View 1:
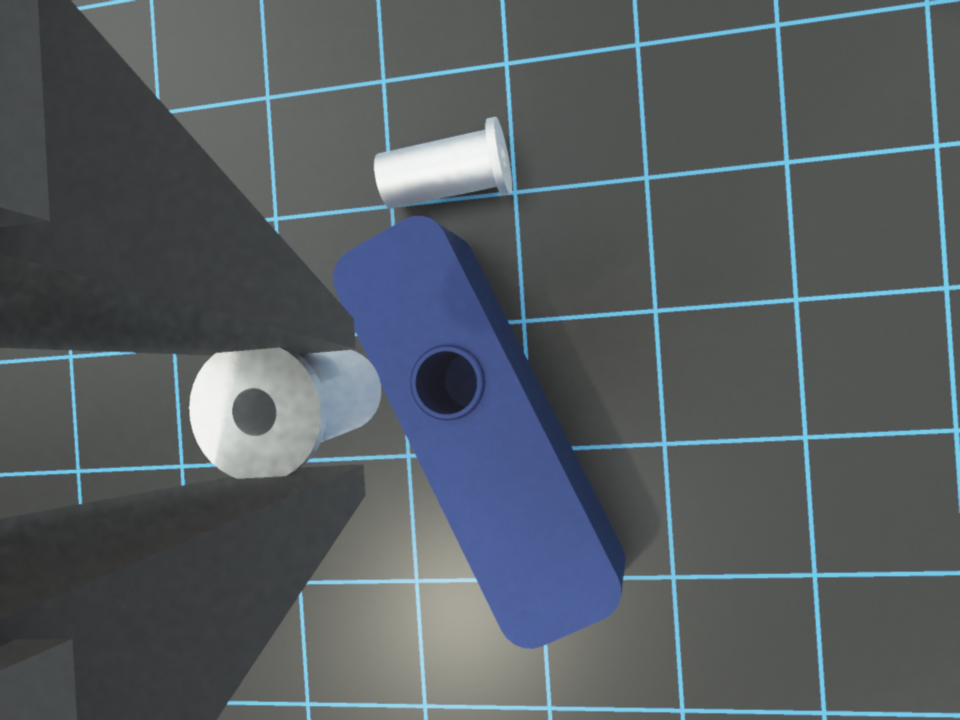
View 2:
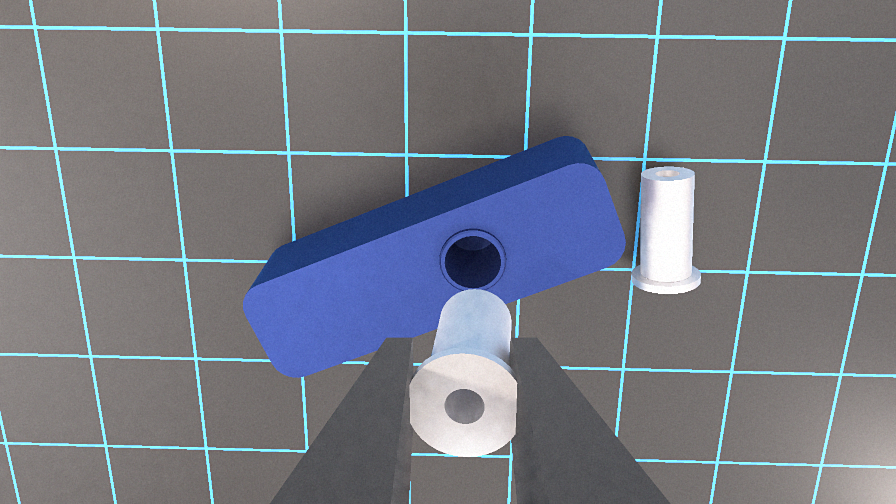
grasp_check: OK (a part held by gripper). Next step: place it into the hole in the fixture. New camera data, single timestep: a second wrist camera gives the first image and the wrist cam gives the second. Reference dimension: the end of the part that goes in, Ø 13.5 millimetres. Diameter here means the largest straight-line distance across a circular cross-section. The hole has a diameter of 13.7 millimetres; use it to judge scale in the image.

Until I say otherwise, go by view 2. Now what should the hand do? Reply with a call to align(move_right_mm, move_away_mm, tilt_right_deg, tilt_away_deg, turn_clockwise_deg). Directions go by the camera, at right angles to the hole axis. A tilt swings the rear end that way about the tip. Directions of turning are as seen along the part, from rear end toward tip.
align(-0.6, 6.1, 3, 1, 0)

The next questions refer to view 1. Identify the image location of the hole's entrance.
(446, 382)

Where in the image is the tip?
(341, 389)

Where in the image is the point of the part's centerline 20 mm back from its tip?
(288, 403)

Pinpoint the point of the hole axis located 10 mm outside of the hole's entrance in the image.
(434, 384)

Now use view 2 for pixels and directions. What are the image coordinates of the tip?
(475, 322)

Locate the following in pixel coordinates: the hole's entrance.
(472, 262)

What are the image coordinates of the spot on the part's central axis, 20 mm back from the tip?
(468, 374)

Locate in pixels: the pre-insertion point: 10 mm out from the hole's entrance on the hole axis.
(472, 278)

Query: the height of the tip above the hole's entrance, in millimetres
45

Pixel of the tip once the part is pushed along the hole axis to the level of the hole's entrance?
(475, 239)

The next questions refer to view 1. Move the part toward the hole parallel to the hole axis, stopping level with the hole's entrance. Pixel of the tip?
(418, 382)
